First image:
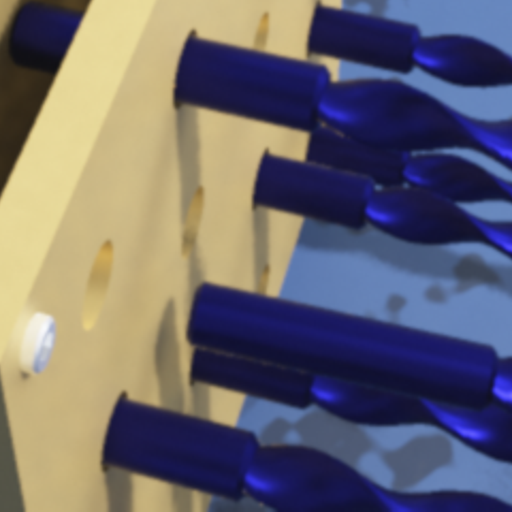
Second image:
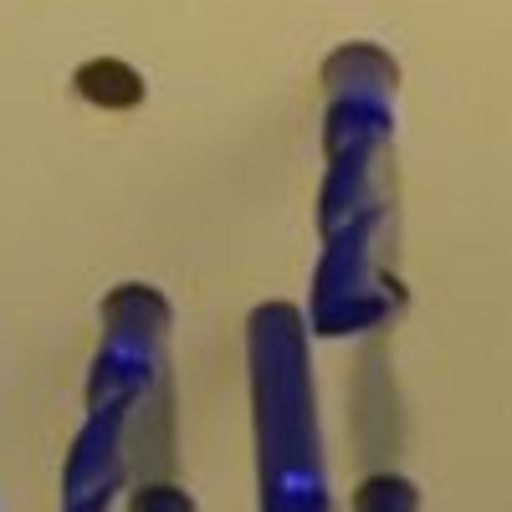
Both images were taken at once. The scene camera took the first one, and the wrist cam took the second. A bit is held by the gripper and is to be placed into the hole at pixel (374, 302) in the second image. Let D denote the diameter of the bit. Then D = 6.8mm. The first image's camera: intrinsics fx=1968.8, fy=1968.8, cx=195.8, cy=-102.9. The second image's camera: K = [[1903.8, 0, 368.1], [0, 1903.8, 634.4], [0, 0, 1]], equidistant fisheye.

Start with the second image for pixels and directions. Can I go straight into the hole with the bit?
Not yet. Swing the bit's back end 6° left and 6° towards the camera, pivoting on its leading end. Shift the bit 10.3 mm right and 1.5 mm towards the camera. Then guide it straight in.

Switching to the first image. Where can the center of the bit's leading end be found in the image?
(190,312)

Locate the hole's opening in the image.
(193,222)

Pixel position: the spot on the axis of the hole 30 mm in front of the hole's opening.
(470,290)

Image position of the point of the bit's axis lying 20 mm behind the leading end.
(382,355)

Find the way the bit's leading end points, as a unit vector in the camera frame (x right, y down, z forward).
[-0.98, -0.20, 0.08]

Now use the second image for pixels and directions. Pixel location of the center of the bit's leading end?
(275,322)

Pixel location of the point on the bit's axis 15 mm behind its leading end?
(283,405)

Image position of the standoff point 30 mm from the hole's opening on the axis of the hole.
(372,448)

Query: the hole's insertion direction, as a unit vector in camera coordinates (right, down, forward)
[0.01, -0.60, 0.80]

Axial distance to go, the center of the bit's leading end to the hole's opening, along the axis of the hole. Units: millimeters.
3.1 mm

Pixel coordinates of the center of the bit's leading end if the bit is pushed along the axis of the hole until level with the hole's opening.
(276,309)

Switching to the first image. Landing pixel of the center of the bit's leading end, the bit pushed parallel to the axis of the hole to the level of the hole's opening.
(162,304)

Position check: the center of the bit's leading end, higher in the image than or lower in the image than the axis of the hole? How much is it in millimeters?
8.9 mm lower

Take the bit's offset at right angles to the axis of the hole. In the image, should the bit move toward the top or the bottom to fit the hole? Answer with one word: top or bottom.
top
